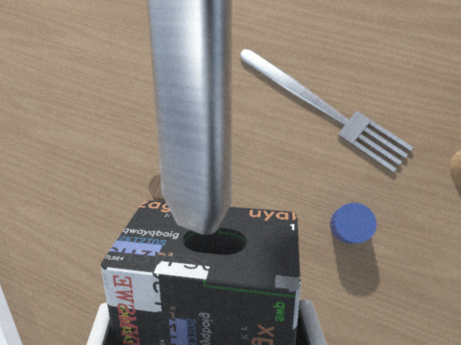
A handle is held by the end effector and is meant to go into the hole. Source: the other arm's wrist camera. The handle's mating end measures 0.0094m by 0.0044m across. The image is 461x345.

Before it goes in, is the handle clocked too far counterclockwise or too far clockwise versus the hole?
clockwise
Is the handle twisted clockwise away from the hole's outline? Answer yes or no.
Yes
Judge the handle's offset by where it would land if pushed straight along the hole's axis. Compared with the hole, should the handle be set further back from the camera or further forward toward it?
Further back
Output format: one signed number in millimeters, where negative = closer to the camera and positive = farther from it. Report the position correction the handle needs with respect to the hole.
36.8
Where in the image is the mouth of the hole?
[214, 239]
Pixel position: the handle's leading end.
[196, 224]
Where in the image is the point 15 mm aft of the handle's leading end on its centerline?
[192, 108]
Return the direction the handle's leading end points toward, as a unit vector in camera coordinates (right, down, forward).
[0.02, 0.92, 0.38]
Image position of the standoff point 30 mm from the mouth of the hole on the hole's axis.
[212, 123]
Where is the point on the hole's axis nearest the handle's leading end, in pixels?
[212, 127]
